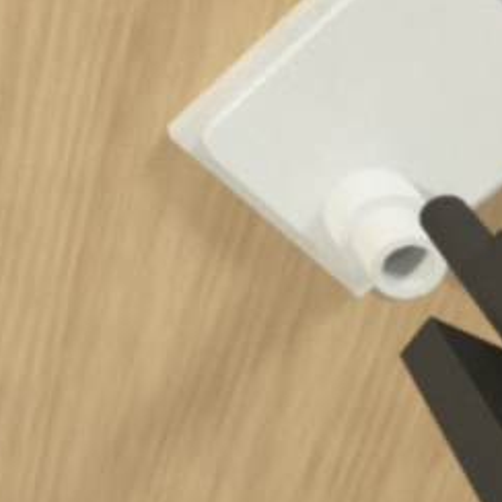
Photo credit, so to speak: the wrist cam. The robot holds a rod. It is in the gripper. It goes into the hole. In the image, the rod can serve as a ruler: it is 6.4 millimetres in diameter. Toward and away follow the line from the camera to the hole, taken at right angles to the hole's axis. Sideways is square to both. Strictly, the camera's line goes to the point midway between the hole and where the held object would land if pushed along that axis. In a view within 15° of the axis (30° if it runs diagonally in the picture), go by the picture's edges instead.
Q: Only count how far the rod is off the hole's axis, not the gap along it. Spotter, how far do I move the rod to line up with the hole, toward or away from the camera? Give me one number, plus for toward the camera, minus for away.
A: -10 mm
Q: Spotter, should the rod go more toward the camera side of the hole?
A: No
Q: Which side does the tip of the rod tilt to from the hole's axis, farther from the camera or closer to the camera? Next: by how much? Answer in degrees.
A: 0°
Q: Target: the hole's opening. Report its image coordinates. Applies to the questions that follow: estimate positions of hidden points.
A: [408, 267]
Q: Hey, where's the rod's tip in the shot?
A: [441, 212]
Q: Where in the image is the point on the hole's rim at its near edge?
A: [395, 249]
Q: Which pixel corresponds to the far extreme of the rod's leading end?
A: [450, 225]
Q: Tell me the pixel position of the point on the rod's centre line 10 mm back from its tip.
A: [473, 254]
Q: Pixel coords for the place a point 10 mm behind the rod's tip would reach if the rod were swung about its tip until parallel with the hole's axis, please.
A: [473, 254]
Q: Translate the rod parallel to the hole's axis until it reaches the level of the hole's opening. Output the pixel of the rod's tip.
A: [422, 187]
